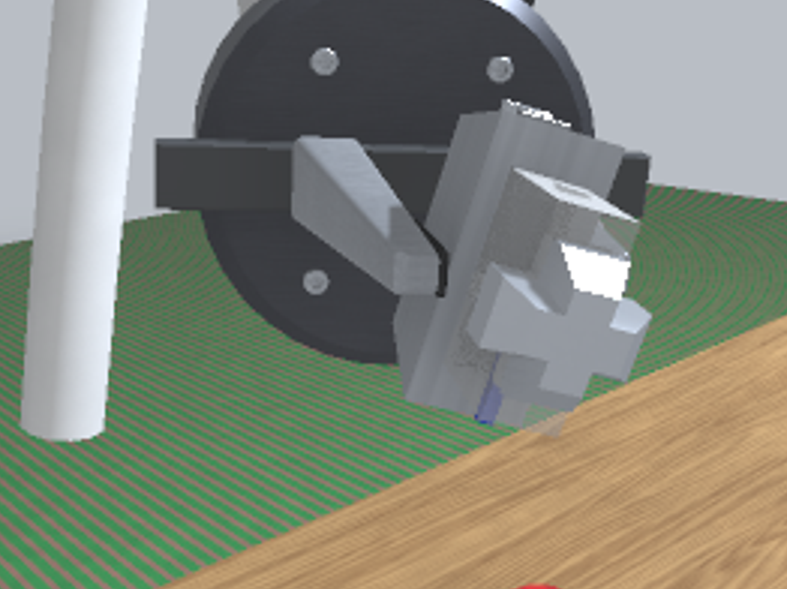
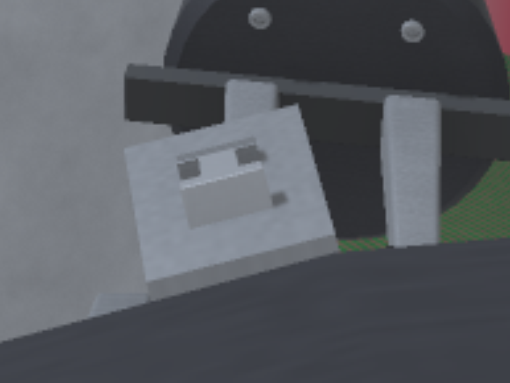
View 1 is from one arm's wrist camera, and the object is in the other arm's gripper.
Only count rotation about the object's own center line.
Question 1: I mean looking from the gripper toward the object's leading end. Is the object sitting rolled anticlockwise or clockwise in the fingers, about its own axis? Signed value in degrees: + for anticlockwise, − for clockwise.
14.1
